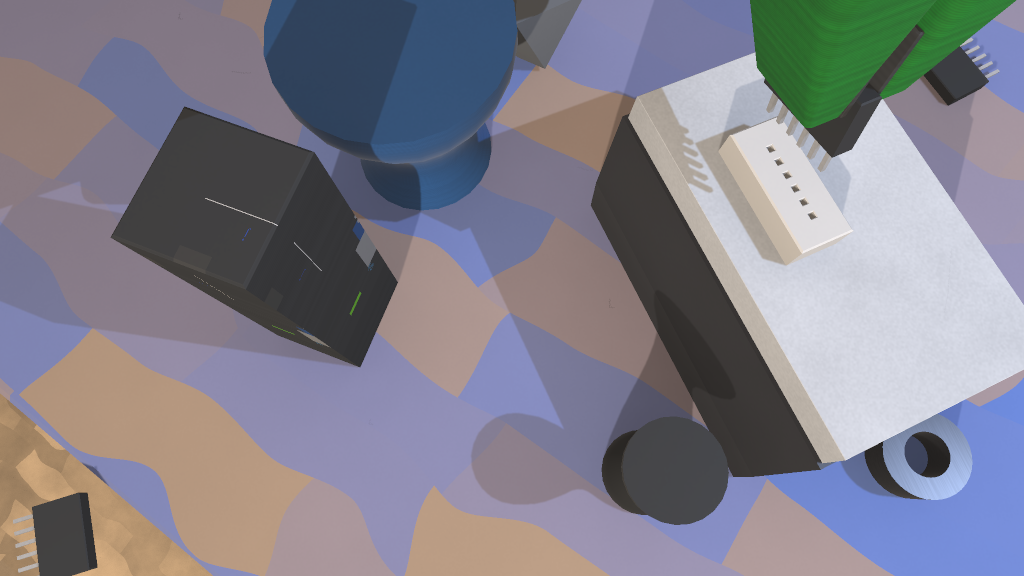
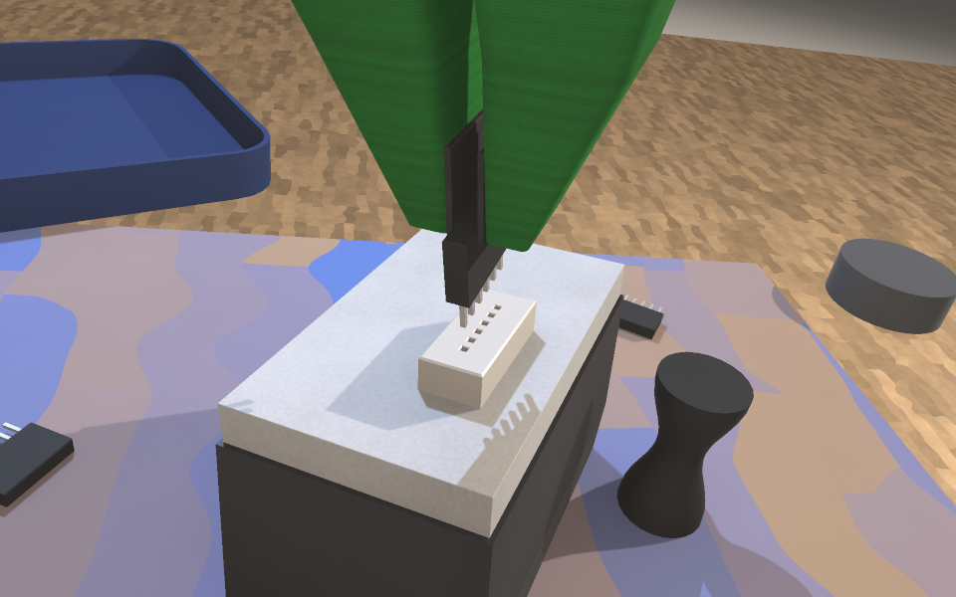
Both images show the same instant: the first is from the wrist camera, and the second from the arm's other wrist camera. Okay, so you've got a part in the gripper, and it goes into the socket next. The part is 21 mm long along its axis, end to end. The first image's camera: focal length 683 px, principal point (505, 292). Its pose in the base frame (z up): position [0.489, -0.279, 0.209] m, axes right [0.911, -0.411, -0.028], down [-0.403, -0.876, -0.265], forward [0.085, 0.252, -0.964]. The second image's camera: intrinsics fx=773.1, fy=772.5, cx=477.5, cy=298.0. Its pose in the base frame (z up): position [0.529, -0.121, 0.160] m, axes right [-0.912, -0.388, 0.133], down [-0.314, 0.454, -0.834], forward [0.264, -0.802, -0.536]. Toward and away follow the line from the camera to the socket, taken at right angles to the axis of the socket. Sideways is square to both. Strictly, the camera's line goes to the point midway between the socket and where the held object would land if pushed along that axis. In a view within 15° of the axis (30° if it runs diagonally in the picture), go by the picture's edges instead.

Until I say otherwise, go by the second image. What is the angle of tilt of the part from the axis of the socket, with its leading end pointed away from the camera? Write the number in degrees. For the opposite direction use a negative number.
12.3
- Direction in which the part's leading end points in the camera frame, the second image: [0.02, 0.73, 0.68]
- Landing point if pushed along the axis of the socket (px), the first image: (772, 164)
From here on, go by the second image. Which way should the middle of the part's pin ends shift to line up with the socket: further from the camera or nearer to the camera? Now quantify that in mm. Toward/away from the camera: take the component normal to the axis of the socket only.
Further, 6 mm
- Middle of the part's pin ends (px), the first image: (794, 139)
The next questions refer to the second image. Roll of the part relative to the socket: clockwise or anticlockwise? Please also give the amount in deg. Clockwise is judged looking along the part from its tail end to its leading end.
0.0°
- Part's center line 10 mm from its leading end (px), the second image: (481, 255)
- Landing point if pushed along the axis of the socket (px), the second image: (479, 342)
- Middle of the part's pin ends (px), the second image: (482, 295)
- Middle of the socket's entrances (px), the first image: (791, 181)
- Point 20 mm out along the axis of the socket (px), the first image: (839, 133)
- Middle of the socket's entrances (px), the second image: (481, 327)
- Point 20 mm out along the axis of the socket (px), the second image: (486, 239)
